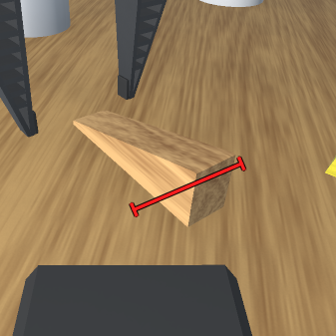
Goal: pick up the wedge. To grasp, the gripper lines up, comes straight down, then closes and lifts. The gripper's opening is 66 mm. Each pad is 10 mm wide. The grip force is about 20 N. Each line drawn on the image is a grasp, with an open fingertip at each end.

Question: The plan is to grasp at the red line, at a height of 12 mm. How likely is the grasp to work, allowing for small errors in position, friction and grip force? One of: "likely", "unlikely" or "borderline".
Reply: likely
